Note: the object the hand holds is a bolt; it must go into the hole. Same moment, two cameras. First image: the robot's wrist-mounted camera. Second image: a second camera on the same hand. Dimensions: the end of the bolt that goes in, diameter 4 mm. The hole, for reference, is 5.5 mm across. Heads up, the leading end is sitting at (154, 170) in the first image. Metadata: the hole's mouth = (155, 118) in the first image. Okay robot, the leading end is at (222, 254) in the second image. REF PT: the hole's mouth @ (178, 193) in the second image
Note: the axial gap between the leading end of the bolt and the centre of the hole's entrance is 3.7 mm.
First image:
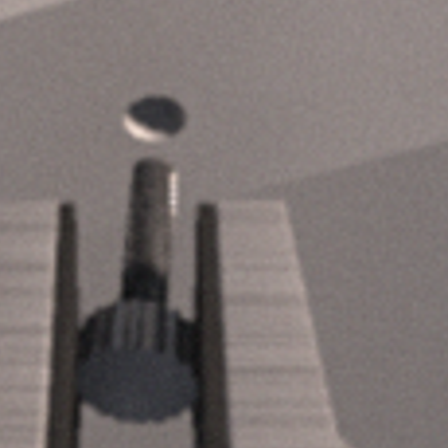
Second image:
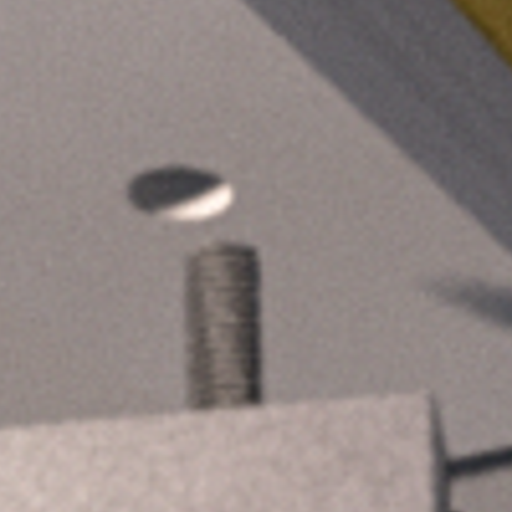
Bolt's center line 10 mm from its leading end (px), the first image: (146, 273)
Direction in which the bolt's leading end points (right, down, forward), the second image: [-0.03, -0.97, 0.24]
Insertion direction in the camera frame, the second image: [-0.02, -0.95, 0.32]
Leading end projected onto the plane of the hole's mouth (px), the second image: (221, 190)
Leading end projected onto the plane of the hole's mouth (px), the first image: (154, 136)

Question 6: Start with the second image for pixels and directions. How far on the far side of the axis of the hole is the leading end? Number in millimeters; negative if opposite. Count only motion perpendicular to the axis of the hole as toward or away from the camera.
0
